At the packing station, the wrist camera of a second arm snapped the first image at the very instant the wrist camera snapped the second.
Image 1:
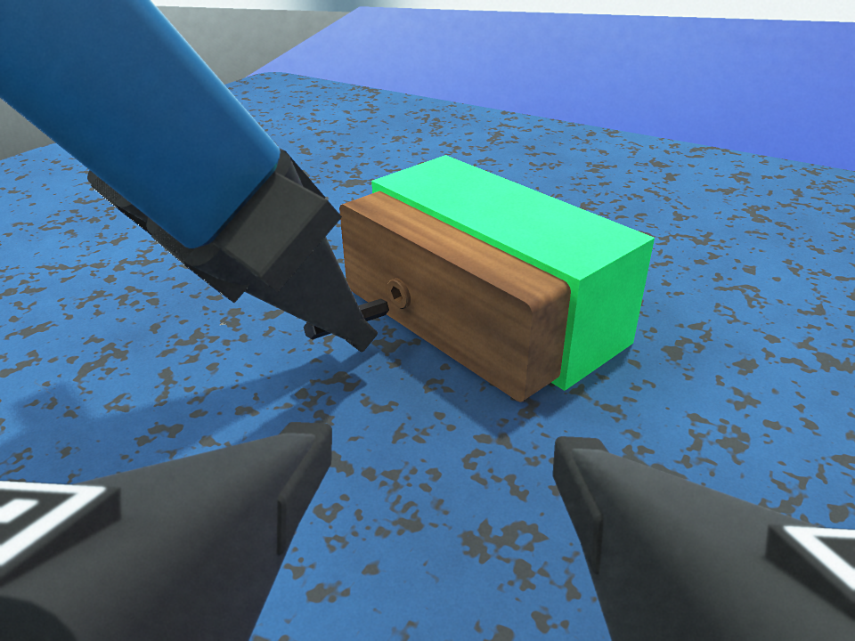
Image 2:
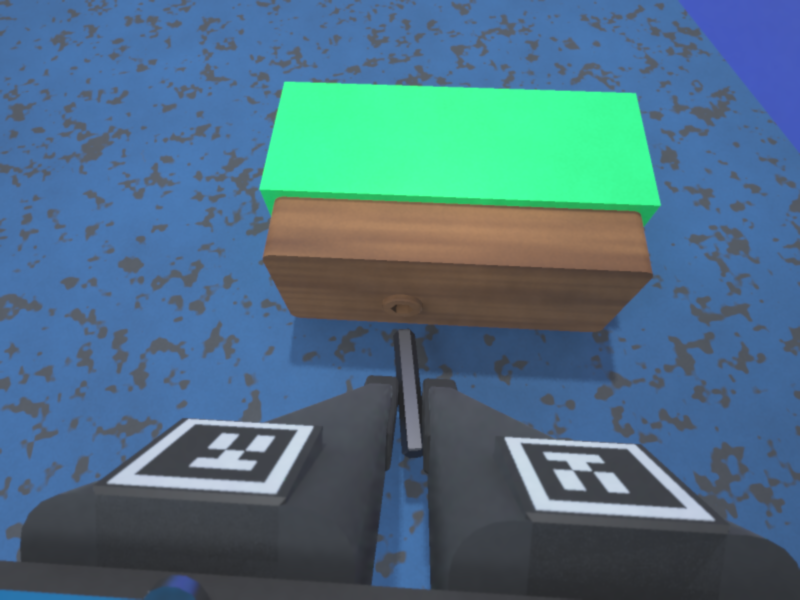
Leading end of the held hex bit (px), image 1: (383, 306)
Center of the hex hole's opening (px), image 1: (396, 294)
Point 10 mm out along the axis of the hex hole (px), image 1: (373, 305)
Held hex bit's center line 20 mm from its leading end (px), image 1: (340, 320)
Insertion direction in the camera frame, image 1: [0.75, -0.39, 0.54]
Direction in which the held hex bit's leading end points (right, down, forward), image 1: [0.64, -0.24, 0.73]
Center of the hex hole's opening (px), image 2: (402, 309)
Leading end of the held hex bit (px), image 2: (403, 333)
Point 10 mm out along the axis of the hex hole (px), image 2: (399, 343)
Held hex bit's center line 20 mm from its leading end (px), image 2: (410, 400)
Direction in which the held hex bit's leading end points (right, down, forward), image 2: [-0.07, -0.77, 0.63]
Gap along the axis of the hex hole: 6.5 mm
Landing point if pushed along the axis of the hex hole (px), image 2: (405, 311)
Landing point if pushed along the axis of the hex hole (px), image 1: (398, 299)

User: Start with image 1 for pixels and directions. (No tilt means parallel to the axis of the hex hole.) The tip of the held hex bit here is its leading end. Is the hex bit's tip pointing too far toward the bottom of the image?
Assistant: Yes

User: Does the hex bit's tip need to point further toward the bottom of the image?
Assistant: No

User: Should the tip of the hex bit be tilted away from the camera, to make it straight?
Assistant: No

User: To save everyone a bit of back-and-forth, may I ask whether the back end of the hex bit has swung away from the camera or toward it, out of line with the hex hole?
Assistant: Toward

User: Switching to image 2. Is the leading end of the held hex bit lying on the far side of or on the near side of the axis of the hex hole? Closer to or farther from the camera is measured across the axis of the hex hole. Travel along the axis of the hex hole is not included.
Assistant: Far side

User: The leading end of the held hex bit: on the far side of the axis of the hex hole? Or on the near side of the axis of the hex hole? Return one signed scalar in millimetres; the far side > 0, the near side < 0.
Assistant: 1.7
